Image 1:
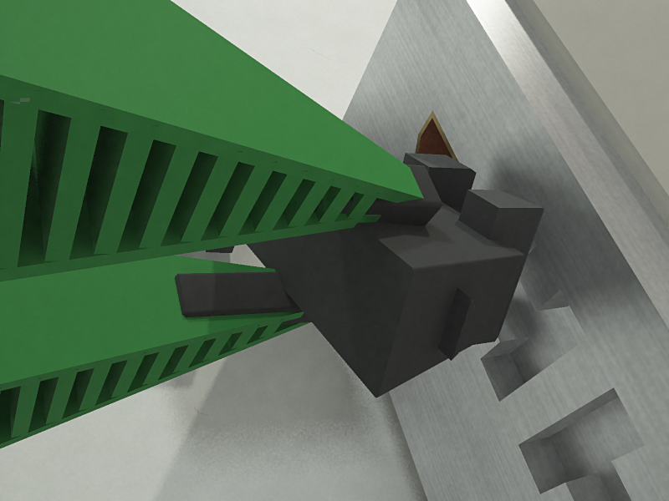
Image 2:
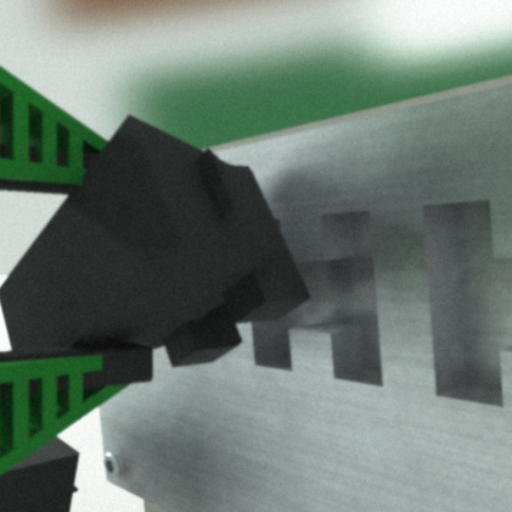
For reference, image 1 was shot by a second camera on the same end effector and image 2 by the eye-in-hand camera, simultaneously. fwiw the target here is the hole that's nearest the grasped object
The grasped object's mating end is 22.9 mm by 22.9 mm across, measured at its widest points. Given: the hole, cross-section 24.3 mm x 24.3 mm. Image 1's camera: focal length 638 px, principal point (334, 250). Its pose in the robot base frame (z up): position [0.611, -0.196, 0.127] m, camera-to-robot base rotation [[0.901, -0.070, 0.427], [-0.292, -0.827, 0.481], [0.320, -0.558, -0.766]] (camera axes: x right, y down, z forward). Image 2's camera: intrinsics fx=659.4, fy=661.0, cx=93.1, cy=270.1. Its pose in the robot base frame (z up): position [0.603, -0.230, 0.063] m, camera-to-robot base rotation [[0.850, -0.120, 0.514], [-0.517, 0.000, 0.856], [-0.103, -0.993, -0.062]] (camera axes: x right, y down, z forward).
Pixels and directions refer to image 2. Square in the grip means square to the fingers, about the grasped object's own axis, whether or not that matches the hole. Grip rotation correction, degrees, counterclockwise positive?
-29.4°
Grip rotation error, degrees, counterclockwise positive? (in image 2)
+29.4°
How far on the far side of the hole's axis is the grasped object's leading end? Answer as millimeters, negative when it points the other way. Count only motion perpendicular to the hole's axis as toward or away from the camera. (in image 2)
+8.7
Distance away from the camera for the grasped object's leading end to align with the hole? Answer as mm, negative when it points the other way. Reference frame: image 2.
-8.7
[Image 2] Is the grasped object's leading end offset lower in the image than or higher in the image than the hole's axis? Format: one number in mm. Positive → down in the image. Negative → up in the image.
-6.4
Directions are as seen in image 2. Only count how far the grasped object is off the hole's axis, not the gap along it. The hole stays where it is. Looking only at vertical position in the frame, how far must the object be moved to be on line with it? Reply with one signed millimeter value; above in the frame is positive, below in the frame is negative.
-6.4 mm
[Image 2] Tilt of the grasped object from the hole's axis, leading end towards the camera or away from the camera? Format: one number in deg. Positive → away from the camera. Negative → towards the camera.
+2.3
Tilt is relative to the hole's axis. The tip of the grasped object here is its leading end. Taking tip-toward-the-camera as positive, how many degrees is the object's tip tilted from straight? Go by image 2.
-2.3 degrees
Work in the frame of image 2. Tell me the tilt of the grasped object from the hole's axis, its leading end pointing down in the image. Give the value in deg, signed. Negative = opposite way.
+5.3
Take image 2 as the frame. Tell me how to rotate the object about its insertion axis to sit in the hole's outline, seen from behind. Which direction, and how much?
Clockwise, 29.3 degrees
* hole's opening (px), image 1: (506, 306)
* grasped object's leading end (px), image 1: (474, 244)
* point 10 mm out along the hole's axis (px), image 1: (457, 312)
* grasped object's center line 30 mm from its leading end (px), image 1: (315, 251)
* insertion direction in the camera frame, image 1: [0.90, -0.07, 0.43]
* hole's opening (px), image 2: (305, 296)
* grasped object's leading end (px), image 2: (235, 267)
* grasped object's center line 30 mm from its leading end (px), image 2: (74, 272)
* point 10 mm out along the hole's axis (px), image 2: (258, 306)
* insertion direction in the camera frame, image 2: [0.85, -0.12, 0.51]
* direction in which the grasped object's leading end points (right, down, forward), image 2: [0.84, -0.02, 0.54]
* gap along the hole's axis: 5.0 mm
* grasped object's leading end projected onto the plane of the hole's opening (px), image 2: (257, 264)
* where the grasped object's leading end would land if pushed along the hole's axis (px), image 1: (498, 242)
